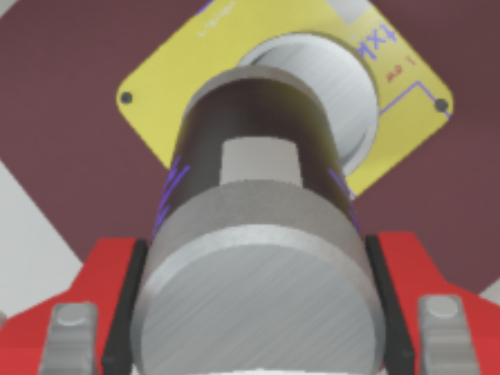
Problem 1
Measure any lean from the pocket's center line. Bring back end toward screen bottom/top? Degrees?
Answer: Toward screen top, 12.6°

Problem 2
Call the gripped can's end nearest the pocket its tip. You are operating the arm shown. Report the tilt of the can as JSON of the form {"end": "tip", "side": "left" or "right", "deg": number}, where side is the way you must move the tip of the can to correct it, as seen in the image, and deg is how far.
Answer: {"end": "tip", "side": "right", "deg": 11.3}

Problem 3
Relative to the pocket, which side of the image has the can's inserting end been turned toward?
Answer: Left

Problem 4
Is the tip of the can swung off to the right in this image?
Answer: No.

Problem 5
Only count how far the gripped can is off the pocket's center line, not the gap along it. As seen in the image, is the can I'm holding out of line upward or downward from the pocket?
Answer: downward

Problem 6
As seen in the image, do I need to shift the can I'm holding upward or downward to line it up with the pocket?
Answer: upward

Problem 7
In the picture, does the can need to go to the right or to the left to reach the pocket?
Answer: It needs to go to the right.

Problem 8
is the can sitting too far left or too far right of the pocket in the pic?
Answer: too far left

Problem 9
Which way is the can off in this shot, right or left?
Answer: It's off to the left.
